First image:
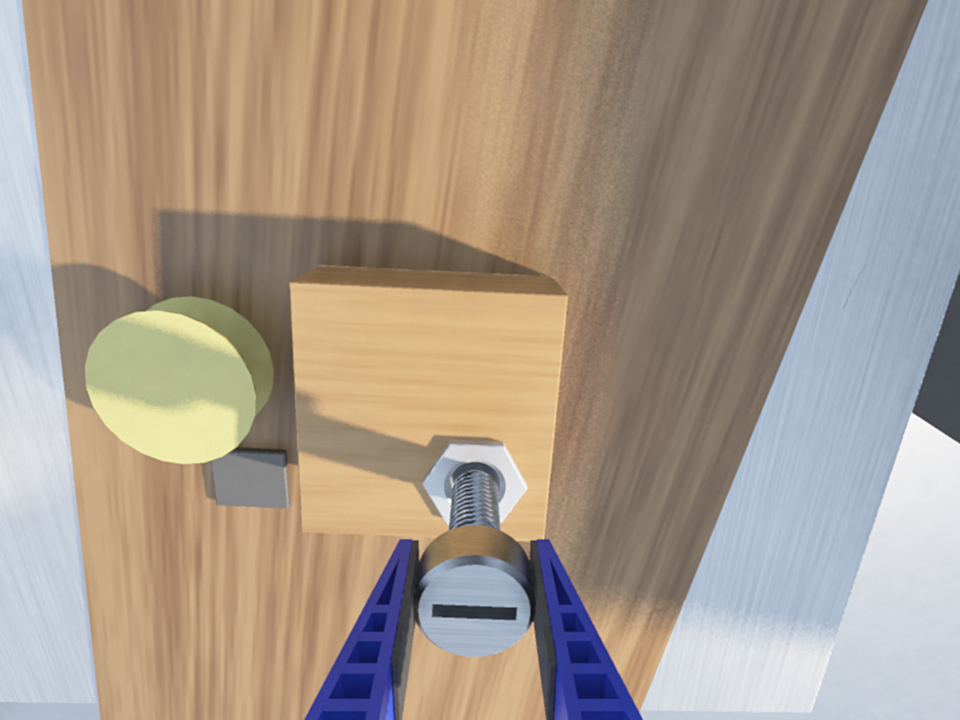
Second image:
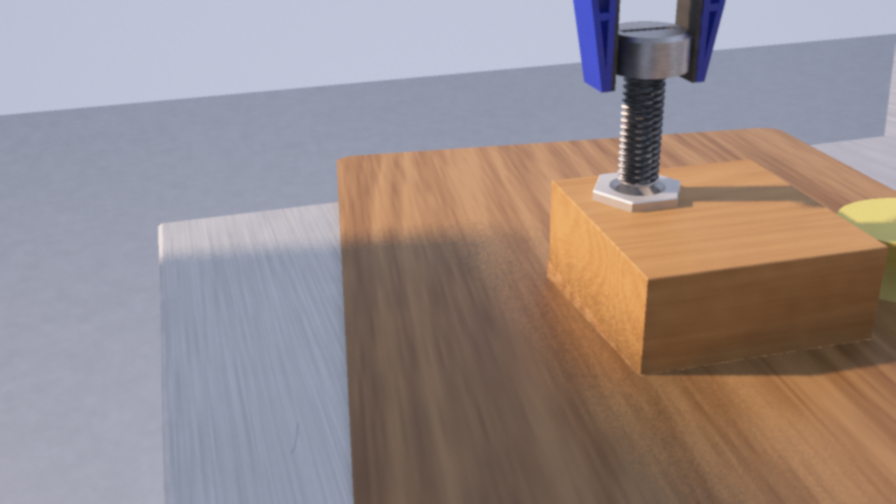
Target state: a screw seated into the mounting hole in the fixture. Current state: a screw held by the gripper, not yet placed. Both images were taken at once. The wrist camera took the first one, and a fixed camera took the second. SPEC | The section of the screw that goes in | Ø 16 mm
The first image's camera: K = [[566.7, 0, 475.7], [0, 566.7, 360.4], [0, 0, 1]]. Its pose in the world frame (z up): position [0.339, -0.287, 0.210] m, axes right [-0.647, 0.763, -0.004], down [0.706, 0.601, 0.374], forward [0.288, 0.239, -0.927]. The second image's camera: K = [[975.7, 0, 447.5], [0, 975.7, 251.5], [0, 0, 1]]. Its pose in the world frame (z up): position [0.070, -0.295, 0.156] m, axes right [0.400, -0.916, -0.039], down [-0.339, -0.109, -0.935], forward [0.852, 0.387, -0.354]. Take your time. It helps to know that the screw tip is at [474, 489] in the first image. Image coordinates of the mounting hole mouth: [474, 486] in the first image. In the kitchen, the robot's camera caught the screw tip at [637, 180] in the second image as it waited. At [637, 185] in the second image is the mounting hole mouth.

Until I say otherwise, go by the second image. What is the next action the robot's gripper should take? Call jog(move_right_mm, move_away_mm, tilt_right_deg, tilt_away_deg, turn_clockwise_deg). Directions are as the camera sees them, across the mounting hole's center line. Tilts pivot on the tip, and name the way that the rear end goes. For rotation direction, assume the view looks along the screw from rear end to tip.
jog(0.0, 0.0, 0, 0, 0)
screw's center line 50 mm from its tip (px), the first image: [474, 590]
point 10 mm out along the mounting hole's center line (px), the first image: [474, 502]
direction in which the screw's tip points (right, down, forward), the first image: [0.00, -0.30, 0.95]
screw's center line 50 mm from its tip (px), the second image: [646, 50]
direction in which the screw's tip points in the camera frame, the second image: [0.02, 0.90, 0.43]
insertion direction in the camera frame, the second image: [0.02, 0.90, 0.43]
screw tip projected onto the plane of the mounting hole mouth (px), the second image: [637, 185]
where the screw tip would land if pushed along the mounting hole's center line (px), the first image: [474, 486]
